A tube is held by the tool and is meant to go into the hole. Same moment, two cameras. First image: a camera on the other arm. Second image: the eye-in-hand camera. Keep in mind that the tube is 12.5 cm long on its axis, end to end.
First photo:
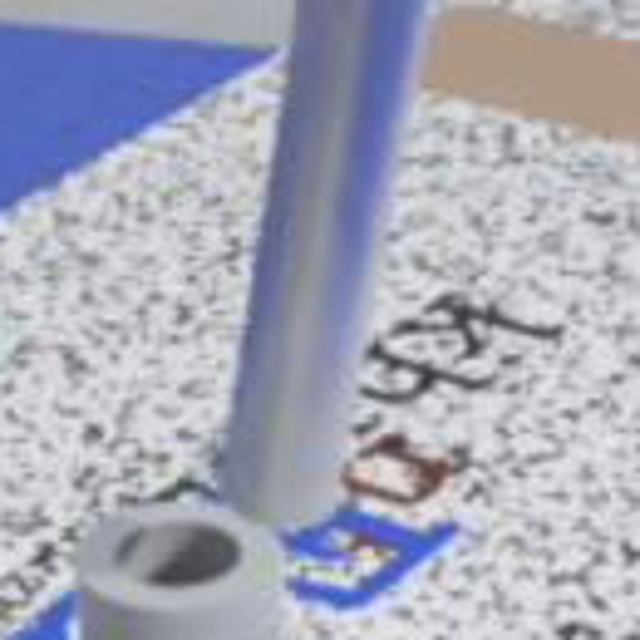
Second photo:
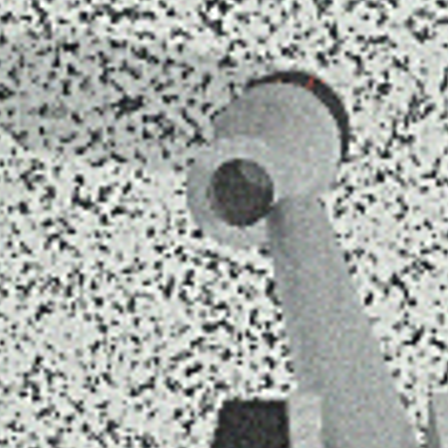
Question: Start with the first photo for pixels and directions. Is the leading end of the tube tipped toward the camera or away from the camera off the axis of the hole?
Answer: Away
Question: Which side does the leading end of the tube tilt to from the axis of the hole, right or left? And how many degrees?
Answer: Left, 9 deg
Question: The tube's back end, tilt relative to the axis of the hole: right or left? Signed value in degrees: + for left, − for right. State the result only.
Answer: -9
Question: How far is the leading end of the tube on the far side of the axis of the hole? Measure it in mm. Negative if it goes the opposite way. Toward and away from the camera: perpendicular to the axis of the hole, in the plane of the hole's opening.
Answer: -5.8
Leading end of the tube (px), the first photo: (276, 493)
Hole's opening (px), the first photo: (178, 553)
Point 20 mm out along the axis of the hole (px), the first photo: (168, 309)
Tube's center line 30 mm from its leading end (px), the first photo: (344, 111)
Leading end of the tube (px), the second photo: (297, 226)
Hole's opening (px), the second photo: (240, 193)
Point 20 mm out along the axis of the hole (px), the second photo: (217, 221)
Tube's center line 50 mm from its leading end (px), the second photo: (323, 314)
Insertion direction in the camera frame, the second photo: [0.17, -0.36, 0.92]
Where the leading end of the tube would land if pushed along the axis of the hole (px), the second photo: (304, 214)
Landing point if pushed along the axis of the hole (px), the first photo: (278, 592)
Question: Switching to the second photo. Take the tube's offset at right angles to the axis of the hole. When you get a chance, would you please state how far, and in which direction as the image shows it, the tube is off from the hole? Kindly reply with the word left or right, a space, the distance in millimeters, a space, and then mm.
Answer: right 8.9 mm
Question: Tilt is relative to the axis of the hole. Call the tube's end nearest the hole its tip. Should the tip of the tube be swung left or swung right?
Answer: It should be swung right.
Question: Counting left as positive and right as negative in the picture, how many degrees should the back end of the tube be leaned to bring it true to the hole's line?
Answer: 10°
